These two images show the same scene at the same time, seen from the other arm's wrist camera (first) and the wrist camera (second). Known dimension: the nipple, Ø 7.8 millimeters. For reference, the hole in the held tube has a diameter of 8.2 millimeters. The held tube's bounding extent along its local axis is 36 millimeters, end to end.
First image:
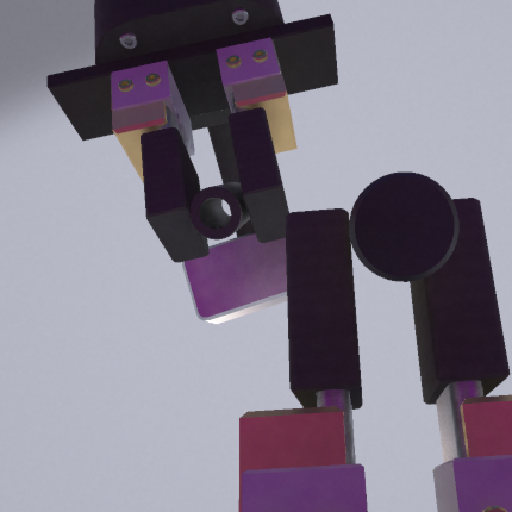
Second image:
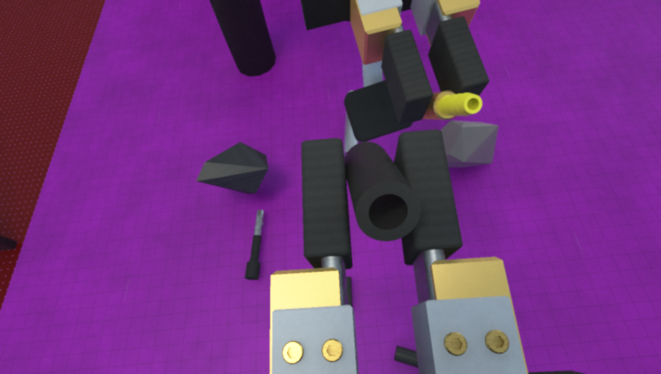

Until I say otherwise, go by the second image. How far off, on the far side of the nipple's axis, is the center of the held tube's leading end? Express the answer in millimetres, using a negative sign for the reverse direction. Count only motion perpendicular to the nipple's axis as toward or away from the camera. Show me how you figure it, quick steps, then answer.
Leading end at x=366, y=163, nipple at x=473, y=104
Gap along the axis ≈ 10.8 mm
Pushed straight on, it lands at x=361, y=159
Its miss has a component of 97.5 px to the near side
Scale that way ≈ 2.97 px/mm
Offset = 97.5 / 2.97 = 32.8 mm
=> -32.8
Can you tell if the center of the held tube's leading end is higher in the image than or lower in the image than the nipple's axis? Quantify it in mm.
23.9 mm lower
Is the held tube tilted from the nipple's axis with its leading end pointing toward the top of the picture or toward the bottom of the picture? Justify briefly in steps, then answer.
Leading end at x=366, y=163
30 mm back along its center line: x=383, y=201
If it were straight, that would be at x=386, y=182
The difference has a component of 19.7 px toward the bottom of the picture
At about 4.42 px/mm, that's 19.7 / 4.42 = 4.5 mm
Its back end leans asin(4.5 / 30) = 9° that way, so its leading end points toward the top of the picture
=> up
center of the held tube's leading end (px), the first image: x=215, y=213
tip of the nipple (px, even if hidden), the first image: x=373, y=234
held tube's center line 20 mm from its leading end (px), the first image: x=227, y=207
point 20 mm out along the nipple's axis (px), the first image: x=369, y=235
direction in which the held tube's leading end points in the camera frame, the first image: [0.02, 0.22, -0.98]
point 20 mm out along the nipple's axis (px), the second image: x=505, y=102
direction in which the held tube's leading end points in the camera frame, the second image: [-0.04, -0.34, 0.94]
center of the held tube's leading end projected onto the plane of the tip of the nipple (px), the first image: x=204, y=211
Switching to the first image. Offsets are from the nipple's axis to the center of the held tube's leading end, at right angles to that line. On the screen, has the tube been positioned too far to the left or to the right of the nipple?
It has been positioned too far to the left.
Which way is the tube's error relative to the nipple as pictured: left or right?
Left
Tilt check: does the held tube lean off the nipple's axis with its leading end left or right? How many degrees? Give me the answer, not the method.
4° right
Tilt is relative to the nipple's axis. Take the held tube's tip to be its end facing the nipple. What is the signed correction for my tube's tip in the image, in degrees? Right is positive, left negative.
-4°
